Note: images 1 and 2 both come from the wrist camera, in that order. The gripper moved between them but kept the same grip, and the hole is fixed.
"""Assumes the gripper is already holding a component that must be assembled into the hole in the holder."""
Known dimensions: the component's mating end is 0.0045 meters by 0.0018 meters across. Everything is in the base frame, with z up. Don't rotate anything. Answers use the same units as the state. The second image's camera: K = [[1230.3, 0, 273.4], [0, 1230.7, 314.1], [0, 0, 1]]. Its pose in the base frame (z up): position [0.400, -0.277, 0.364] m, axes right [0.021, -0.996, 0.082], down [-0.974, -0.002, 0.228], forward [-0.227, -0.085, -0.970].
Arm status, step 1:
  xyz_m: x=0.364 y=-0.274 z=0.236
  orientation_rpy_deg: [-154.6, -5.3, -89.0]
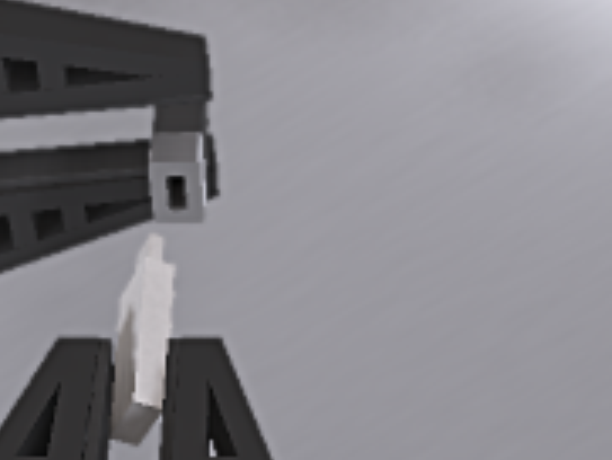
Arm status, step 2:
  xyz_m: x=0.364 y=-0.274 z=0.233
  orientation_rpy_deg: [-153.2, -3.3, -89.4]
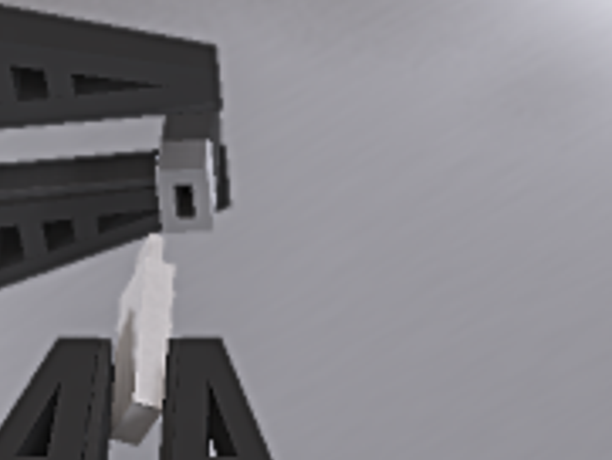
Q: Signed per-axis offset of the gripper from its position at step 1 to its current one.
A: x=0.000 y=0.000 z=-0.003
